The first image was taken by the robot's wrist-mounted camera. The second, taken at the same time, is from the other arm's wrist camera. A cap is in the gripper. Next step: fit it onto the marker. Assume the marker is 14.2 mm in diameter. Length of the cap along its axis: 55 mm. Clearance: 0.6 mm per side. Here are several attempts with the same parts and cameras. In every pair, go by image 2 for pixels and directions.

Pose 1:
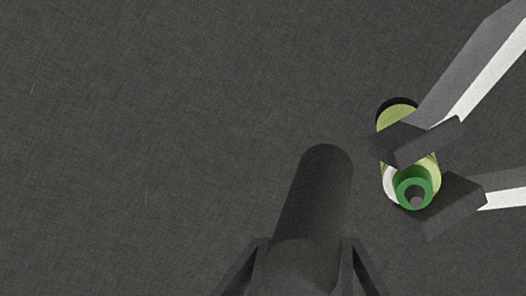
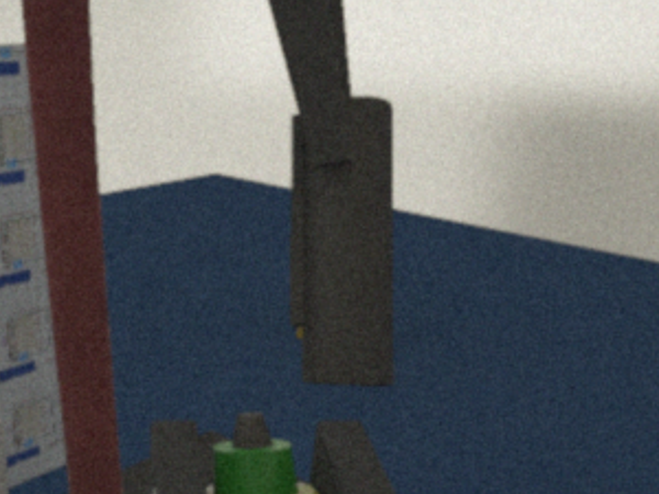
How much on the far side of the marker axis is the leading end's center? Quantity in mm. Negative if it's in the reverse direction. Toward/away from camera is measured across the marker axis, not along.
27
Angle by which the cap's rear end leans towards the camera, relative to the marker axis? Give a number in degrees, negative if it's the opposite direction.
-3
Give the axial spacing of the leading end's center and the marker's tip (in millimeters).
2 mm

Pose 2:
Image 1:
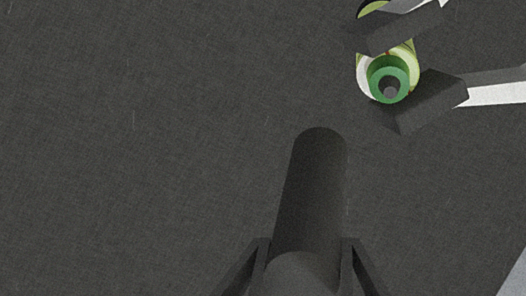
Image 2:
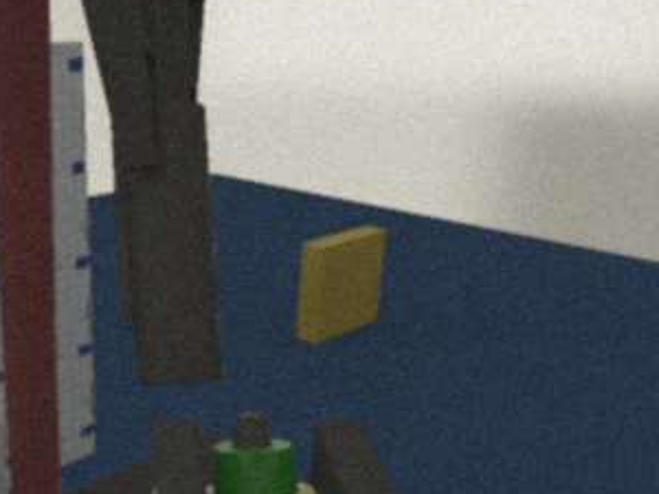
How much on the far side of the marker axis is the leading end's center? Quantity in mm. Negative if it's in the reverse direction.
25
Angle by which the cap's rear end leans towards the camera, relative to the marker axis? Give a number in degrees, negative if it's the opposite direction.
-1
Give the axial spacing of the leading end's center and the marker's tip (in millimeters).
4 mm

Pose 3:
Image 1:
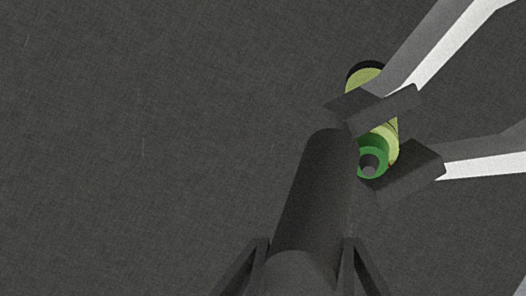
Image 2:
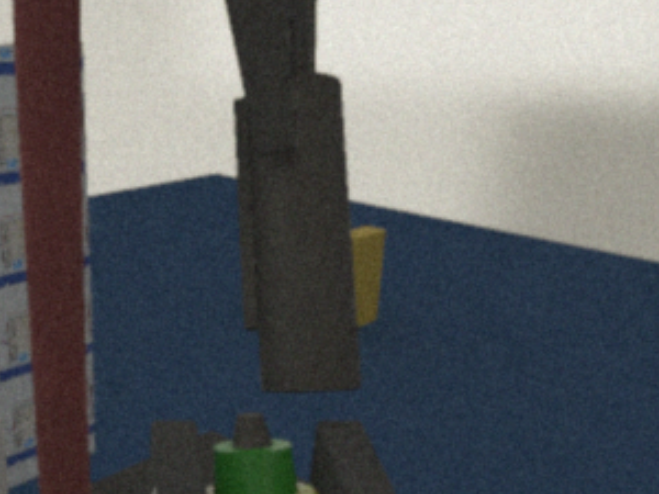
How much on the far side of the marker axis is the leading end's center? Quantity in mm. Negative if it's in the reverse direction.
10
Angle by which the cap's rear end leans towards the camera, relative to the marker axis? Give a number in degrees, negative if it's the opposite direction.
-4
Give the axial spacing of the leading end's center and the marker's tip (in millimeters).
2 mm

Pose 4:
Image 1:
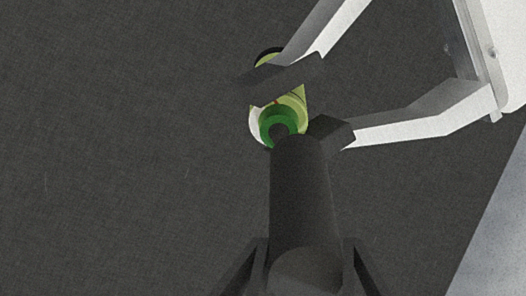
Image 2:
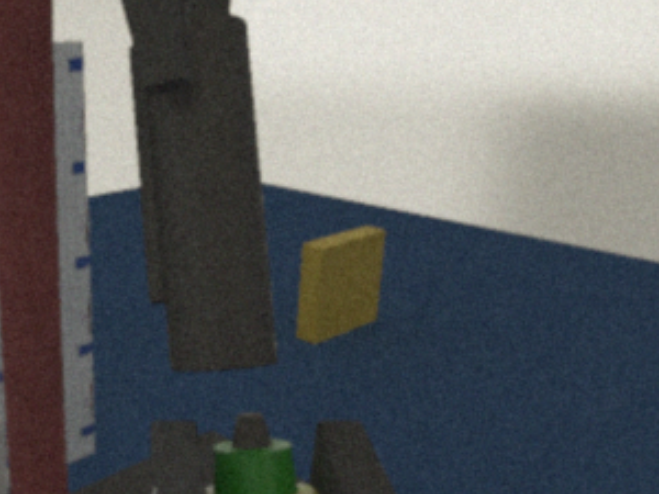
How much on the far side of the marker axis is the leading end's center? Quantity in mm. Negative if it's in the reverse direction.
-5
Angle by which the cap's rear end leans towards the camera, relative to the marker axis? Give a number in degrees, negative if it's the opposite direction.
0
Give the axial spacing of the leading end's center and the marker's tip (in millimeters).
9 mm
